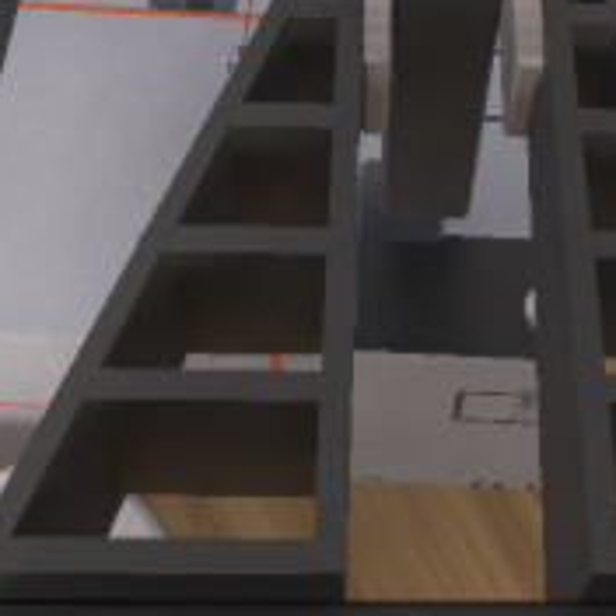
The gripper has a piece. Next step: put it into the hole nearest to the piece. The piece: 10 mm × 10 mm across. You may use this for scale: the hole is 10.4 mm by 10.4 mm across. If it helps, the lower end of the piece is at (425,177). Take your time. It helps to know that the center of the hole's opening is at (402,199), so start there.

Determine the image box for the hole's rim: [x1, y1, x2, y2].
[354, 157, 447, 243]

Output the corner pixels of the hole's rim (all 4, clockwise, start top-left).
(360,157), (447,162), (444,243), (354,239)

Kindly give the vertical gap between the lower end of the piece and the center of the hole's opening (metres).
0.0075

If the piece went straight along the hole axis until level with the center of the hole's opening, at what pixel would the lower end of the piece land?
(422,206)

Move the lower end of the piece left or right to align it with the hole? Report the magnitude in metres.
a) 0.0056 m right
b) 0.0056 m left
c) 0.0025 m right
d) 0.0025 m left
d

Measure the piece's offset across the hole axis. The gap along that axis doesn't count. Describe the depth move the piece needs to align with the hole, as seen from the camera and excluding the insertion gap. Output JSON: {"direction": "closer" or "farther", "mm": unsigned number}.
{"direction": "farther", "mm": 0.7}

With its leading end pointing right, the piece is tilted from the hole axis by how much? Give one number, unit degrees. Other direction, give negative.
0
